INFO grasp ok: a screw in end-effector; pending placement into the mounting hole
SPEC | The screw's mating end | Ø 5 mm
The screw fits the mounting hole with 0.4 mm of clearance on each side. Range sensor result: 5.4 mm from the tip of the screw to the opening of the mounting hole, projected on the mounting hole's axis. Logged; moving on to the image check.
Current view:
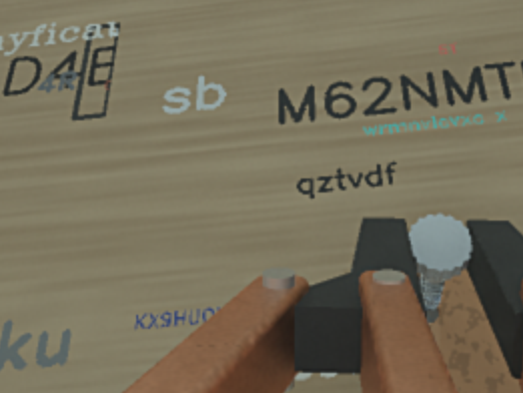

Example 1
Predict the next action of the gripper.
It's lined up and straight, so guide it straight in.
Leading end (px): (428, 299)
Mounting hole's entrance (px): (425, 310)
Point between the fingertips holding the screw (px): (435, 242)
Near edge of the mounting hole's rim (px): (423, 322)
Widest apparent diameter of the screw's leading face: 24 px
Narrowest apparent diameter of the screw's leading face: 21 px
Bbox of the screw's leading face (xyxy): [416, 289, 439, 310]
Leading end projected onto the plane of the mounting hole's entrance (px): (425, 310)
